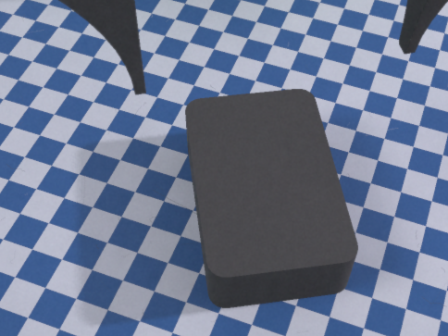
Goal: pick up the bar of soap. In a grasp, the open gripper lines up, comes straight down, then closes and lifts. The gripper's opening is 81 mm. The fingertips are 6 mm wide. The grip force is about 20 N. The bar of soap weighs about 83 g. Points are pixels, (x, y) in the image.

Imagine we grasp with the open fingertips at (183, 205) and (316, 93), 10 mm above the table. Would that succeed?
No.
